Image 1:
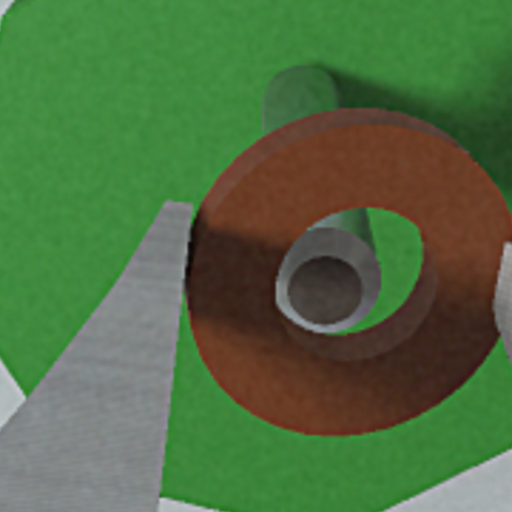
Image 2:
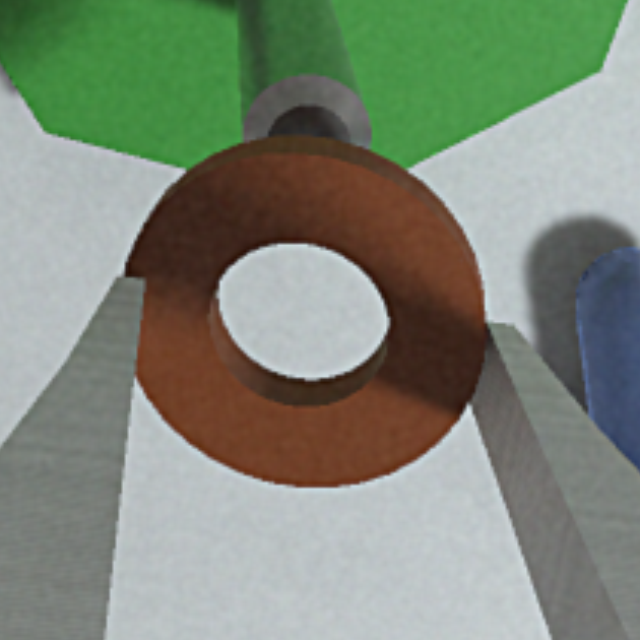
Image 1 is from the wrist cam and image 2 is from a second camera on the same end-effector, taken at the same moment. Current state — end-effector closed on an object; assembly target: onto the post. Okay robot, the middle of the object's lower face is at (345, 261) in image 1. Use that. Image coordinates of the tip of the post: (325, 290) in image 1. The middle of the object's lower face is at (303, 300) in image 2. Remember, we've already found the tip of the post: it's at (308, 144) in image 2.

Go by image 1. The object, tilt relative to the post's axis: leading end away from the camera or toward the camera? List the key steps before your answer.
Leading end at (345, 261)
10 mm back along its center line: (377, 323)
If it were straight, that would be at (355, 322)
The difference has a component of 4.7 px away from the camera
At about 11.82 px/mm, that's 4.7 / 11.82 = 0.4 mm
Its rear end leans asin(0.4 / 10) = 2° that way, so its leading end points toward the camera
Answer: Toward
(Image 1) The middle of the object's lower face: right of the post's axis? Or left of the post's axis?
Right
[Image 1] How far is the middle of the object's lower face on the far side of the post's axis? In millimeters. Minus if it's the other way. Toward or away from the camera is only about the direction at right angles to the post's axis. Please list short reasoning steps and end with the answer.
Image 1: leading end at (345, 261), post at (325, 290)
Image 2: leading end at (303, 300), post at (308, 144)
Let g be the gap along the axis, d the offset away from image 1's camera, and s the offset to the right in image 1
s ≈ 2.2 mm
In image 1 it looks -2.2 mm out along the axis: 0.48 g + 0.88 d - 0.02 s = -2.2
In image 2 it looks 12.0 mm out along the axis: 0.38 g - 0.92 d - 0.04 s = 12.0
Solving: g = 11.2 mm, d = -8.5 mm
Answer: -8.5
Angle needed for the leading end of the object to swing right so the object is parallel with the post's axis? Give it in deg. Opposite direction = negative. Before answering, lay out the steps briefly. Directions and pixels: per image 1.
Leading end at (345, 261)
10 mm back along its center line: (377, 323)
If it were straight, that would be at (355, 322)
The difference has a component of 22.0 px right
At about 13.01 px/mm, that's 22.0 / 13.01 = 1.7 mm
Its rear end leans asin(1.7 / 10) = 10° that way, so its leading end points left
Answer: 10
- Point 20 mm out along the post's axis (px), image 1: (340, 416)
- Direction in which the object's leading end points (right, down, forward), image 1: [-0.18, -0.22, 0.96]
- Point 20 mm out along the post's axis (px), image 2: (327, 252)
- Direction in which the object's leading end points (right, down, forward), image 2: [0.18, -0.25, 0.95]
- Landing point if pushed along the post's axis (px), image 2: (295, 238)
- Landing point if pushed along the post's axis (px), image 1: (336, 206)
